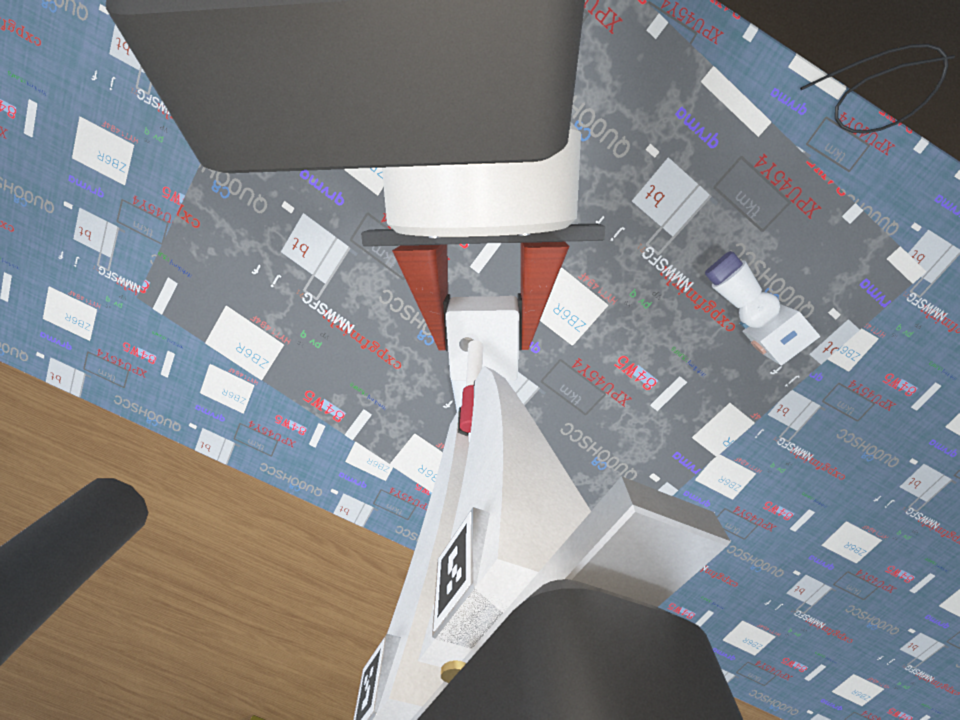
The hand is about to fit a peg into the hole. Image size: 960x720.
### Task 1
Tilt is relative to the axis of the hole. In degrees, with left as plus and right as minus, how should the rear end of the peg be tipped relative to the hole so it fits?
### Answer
+2°

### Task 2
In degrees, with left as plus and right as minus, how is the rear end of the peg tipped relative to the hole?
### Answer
-2°

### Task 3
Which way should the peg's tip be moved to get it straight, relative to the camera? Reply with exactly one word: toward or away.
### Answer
away

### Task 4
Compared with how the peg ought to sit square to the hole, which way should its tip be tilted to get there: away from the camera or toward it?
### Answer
Away from the camera

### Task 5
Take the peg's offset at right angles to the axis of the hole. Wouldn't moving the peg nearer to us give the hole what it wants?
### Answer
No

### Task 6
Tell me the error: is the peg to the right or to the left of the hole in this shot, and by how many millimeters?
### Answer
To the right, 3.7 millimeters

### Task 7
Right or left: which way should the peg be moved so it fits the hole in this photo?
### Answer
left
